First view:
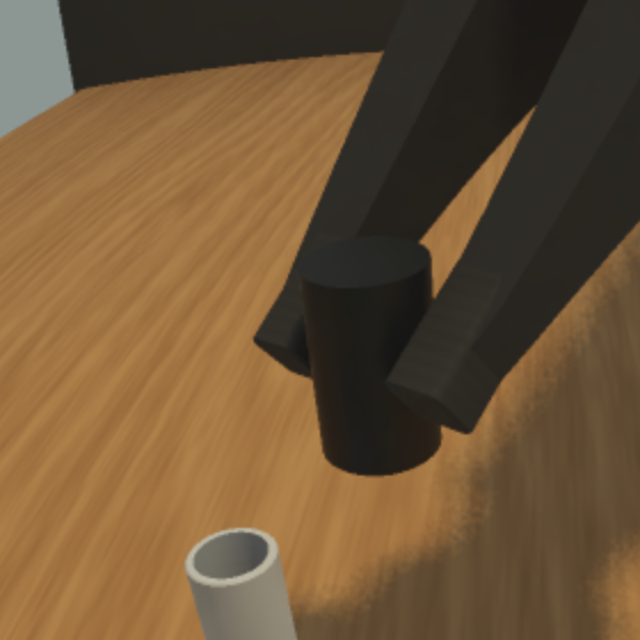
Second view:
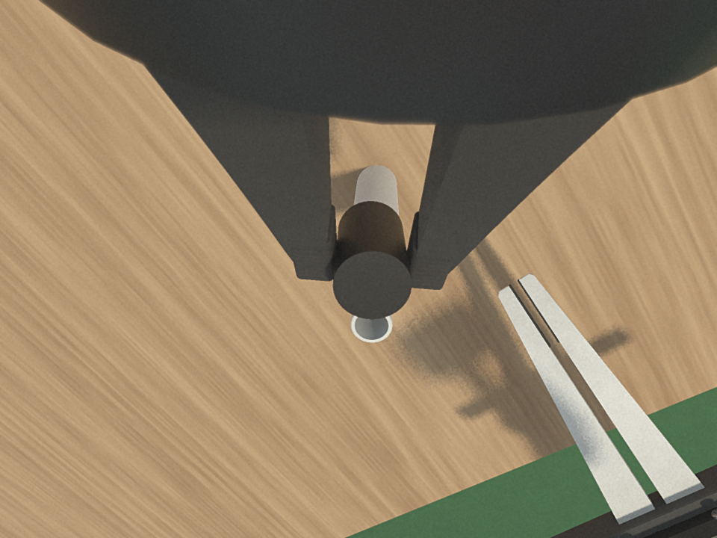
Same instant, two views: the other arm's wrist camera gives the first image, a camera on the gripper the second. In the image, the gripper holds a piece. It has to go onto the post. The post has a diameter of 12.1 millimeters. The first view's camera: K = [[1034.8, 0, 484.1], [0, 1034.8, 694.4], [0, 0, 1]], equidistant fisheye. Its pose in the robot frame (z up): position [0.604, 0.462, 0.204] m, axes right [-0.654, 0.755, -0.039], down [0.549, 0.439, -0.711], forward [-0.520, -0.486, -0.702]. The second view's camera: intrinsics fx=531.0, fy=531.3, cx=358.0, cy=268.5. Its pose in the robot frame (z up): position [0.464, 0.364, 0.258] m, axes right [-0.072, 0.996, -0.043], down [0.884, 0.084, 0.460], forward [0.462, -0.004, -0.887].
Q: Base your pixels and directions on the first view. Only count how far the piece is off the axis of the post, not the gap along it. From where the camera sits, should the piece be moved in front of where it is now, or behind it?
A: in front
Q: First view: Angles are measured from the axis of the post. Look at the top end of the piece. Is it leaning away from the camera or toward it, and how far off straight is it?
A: Toward the camera, 3 degrees
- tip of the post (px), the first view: [230, 554]
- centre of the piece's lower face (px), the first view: [382, 443]
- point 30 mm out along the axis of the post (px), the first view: [183, 340]
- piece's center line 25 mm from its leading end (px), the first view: [366, 284]
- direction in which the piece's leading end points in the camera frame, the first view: [0.02, 0.68, 0.73]
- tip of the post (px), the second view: [371, 325]
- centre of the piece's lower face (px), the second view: [370, 230]
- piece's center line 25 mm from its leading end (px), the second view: [372, 278]
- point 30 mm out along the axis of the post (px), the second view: [368, 395]
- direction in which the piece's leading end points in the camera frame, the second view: [0.01, -0.48, 0.88]
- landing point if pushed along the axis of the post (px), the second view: [370, 230]
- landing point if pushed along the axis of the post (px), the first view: [382, 446]
